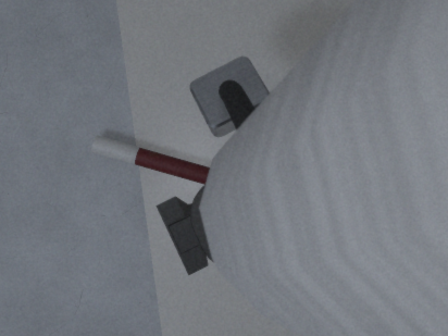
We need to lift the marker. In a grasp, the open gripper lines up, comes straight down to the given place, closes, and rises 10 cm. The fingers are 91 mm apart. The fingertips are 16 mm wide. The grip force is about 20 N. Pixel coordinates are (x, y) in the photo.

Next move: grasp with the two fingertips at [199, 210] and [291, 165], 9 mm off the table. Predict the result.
It slips out as the fingers close.
